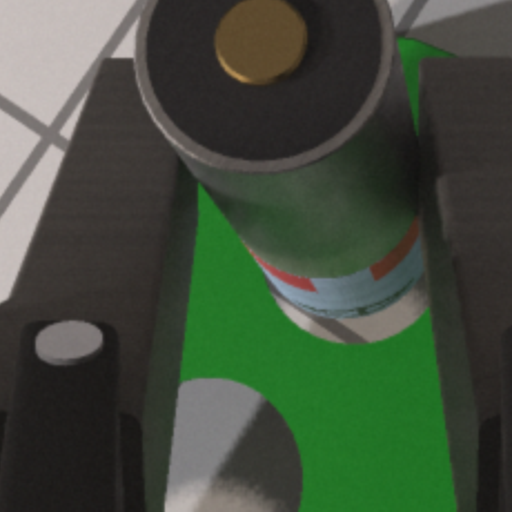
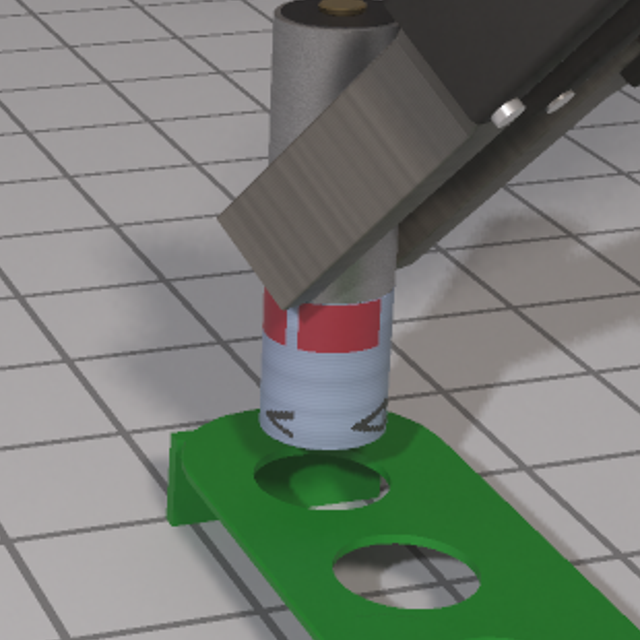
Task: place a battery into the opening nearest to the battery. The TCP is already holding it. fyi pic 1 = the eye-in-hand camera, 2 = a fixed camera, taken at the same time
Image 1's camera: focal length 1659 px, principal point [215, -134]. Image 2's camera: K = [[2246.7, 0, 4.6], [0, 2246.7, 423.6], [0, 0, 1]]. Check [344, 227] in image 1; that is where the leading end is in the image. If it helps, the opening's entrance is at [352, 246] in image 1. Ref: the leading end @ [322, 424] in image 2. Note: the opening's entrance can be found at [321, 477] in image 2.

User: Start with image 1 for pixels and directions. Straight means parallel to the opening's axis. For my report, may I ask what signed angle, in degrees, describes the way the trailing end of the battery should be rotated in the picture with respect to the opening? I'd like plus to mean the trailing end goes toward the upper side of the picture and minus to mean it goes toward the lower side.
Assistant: -2.6°
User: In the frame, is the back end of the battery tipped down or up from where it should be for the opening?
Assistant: up
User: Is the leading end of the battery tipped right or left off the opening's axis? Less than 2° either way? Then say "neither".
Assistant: neither
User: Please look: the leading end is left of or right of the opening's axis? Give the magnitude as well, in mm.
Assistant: 0.0 mm
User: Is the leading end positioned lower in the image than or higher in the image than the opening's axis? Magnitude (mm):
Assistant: 0.7 mm higher
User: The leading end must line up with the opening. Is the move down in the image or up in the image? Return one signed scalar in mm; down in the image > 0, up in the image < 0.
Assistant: 0.7
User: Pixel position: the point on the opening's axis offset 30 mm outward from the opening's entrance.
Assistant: [325, 203]
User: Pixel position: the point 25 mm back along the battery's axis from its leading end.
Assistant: [321, 177]
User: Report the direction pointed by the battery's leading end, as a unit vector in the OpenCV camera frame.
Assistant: [0.16, 0.41, 0.90]
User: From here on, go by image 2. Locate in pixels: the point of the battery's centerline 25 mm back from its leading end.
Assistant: [329, 284]
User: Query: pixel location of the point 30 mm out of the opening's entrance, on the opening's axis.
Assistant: [336, 314]
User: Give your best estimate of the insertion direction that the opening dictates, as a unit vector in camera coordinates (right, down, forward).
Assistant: [-0.01, 0.89, 0.45]
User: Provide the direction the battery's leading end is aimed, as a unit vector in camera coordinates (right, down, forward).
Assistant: [0.02, 0.91, 0.42]
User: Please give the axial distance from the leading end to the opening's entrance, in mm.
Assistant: 9.7
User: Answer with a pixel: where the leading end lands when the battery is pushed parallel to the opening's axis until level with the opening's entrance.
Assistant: [318, 476]
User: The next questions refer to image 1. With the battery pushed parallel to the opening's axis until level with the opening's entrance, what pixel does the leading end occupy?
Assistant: [352, 240]
